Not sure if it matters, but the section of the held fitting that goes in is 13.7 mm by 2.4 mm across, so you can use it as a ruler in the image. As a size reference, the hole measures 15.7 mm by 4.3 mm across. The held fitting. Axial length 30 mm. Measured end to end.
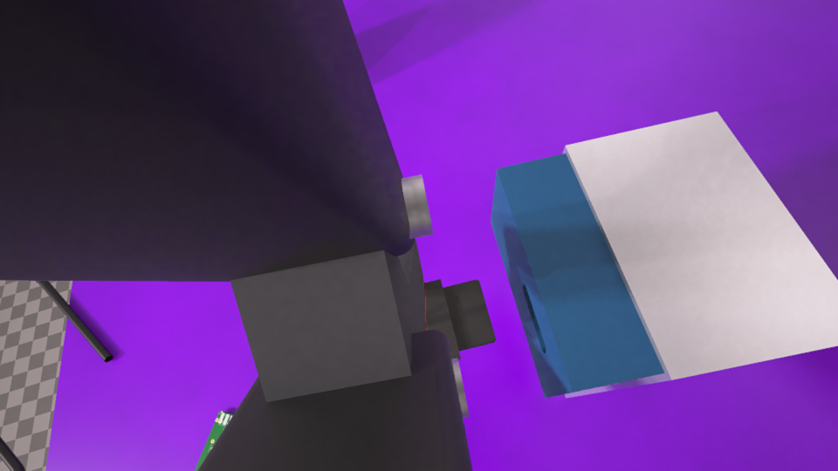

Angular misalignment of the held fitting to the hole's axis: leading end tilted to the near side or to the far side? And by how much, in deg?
0°
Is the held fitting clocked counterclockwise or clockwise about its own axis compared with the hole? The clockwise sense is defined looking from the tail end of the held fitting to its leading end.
Clockwise
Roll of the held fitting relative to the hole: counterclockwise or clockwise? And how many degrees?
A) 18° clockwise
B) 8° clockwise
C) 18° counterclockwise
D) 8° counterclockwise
B
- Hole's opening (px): (533, 317)
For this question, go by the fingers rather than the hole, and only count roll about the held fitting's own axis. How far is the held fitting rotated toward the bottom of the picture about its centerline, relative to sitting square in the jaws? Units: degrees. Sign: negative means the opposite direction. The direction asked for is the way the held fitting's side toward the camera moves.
-28
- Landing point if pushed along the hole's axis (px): (533, 299)
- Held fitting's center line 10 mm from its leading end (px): (441, 321)
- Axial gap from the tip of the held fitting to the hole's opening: 10.1 mm
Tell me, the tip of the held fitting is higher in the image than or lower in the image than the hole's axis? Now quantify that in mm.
3.7 mm higher
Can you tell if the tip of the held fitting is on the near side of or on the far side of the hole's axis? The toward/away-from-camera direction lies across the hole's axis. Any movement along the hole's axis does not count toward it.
Near side
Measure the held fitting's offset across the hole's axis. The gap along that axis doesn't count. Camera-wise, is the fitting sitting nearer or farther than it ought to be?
nearer
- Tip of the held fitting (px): (487, 309)
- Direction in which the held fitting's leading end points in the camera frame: [0.97, -0.24, -0.01]
